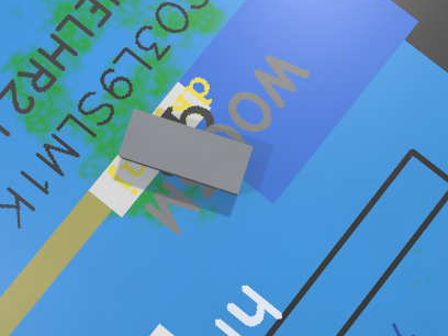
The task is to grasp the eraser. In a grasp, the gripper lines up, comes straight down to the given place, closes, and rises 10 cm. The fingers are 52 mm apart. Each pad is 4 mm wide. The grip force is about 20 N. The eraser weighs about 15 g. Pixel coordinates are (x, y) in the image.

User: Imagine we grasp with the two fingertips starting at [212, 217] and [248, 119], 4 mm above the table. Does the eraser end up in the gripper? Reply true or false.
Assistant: true
